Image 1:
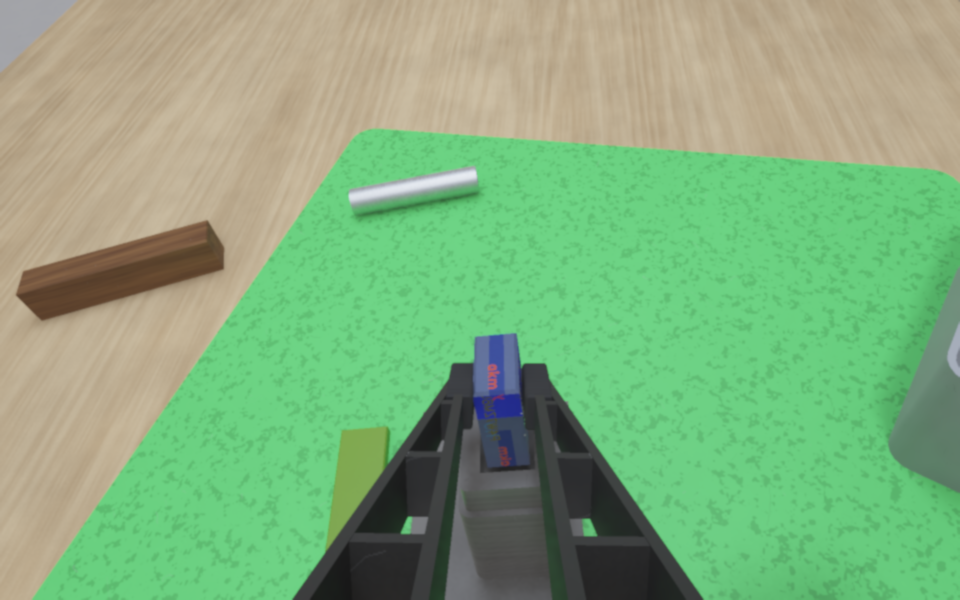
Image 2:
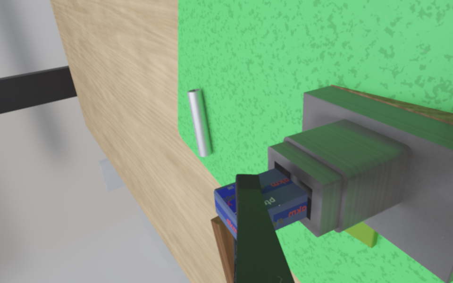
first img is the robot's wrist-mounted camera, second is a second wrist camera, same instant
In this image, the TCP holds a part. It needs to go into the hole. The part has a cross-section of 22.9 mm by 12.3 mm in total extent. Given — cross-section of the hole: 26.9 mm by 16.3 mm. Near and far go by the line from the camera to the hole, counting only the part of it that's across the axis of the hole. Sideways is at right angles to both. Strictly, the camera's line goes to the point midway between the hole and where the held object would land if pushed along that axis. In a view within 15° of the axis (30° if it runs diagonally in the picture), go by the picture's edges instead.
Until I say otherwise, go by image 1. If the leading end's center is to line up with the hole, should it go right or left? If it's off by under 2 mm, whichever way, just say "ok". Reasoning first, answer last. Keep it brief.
Leading end at [508, 436], hole at [506, 434]
Gap along the axis ≈ 1.3 mm
Pushed straight in, it lands at [508, 438]
Its miss has a component of 1.3 px right
Scale that way ≈ 3.26 px/mm
Offset = 1.3 / 3.26 = 0.4 mm
Answer: ok
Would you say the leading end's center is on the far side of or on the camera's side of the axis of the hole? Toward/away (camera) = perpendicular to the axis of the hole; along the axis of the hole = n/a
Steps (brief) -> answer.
Image 1: leading end at [508, 436], hole at [506, 434]
Image 2: leading end at [291, 190], hole at [291, 189]
Let g be the gap along the axis, d the offset away from image 1's camera, and s the offset to the right in image 1
s ≈ 0.4 mm
In image 1 it looks -0.6 mm out along the axis: 0.62 g + 0.78 d = -0.6
In image 2 it looks 0.2 mm out along the axis: 0.87 g + 0.4 d - 0.29 s = 0.2
Solving: g = 1.1 mm, d = -1.7 mm
Answer: camera's side
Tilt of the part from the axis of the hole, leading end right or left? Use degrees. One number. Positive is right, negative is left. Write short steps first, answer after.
Leading end at [508, 436]
30 mm back along its center line: [496, 368]
If it were straight, that would be at [496, 367]
The difference has a component of 0.1 px left
At about 3.63 px/mm, that's 0.1 / 3.63 = 0.0 mm
Its rear end leans asin(0.0 / 30) = 0° that way
Answer: 0
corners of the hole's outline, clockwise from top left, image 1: [480, 402], [531, 398], [535, 469], [479, 473]
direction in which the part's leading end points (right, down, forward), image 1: [0.13, 0.76, 0.63]
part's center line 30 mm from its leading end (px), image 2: [231, 214]
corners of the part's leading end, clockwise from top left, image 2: [277, 169], [307, 193], [306, 213], [277, 188]
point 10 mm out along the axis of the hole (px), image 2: [272, 196]
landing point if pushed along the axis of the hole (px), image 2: [293, 189]
